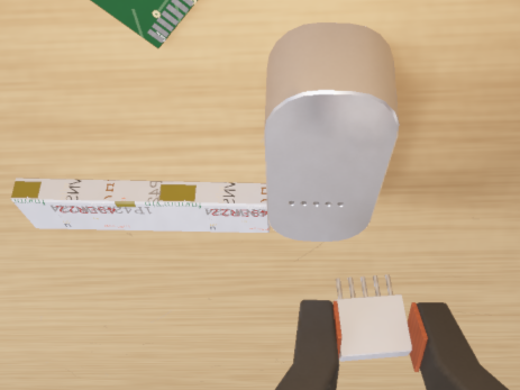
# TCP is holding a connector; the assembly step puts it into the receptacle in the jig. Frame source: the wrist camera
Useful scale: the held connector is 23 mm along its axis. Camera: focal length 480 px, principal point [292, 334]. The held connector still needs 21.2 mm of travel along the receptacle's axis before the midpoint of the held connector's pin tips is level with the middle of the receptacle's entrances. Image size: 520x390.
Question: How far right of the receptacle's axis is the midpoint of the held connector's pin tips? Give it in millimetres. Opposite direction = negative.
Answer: 12.6
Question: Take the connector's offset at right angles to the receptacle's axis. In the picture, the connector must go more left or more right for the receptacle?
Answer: More left
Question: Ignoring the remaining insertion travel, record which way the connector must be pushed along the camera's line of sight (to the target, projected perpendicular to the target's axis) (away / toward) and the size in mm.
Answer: Toward, 5.4 mm
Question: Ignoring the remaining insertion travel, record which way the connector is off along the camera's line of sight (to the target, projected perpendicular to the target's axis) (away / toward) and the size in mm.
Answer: Away, 5.4 mm
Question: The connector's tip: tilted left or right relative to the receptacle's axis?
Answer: Left
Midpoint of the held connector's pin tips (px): [362, 277]
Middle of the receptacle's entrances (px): [316, 203]
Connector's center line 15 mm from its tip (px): [370, 327]
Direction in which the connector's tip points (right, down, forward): [-0.10, -0.93, 0.35]
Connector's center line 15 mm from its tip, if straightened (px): [364, 327]
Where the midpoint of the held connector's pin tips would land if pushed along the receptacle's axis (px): [359, 212]
